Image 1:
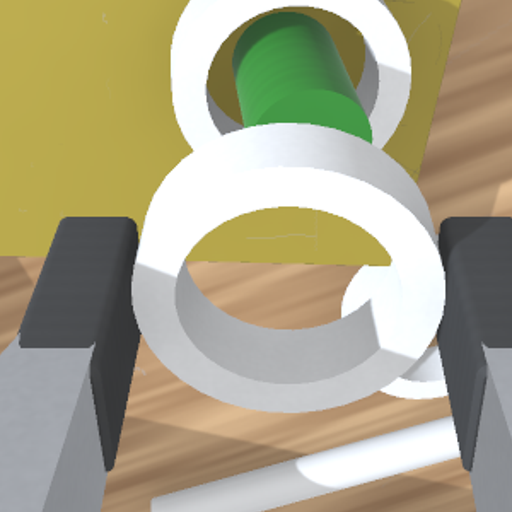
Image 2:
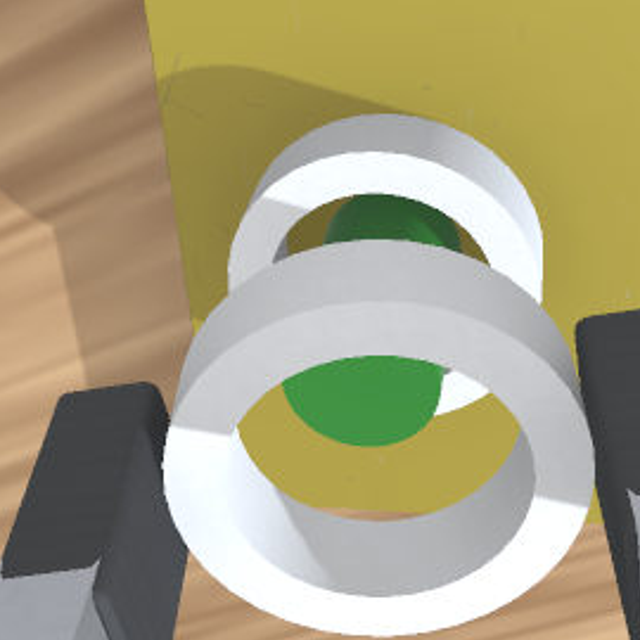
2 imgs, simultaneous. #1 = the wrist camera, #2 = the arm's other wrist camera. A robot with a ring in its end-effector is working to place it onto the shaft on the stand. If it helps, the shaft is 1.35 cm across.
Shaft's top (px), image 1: (311, 145)
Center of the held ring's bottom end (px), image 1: (288, 249)
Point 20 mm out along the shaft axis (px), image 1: (346, 254)
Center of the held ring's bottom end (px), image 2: (378, 412)
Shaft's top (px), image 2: (360, 384)
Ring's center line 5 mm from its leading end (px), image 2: (378, 455)
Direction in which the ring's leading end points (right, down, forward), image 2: [0.00, -0.55, 0.84]
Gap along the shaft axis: 11.2 mm
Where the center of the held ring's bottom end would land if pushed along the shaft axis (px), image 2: (397, 327)
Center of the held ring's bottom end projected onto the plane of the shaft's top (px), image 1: (274, 190)

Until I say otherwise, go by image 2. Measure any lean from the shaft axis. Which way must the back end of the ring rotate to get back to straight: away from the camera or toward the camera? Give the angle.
Away from the camera, 2.6°

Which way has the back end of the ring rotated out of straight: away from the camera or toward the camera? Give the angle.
Toward the camera, 2.6°

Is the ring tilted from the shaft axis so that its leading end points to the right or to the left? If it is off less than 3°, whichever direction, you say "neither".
Left

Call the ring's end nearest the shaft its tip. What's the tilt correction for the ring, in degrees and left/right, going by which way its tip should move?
7.3° right

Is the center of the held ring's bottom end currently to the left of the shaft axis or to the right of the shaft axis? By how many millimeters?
1.9 mm right

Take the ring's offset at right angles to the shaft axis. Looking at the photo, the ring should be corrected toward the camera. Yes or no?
No

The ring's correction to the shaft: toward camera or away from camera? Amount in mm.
Away from camera, 6.5 mm.

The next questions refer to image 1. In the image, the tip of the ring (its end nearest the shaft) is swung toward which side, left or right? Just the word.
right

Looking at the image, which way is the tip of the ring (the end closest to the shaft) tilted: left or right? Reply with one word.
right
